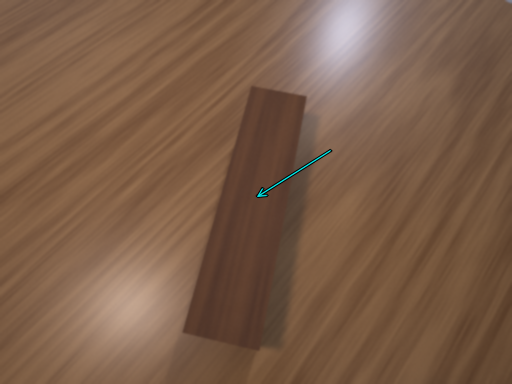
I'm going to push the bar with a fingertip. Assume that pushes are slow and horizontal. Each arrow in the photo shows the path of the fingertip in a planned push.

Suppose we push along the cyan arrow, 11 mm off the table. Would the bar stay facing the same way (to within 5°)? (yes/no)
no
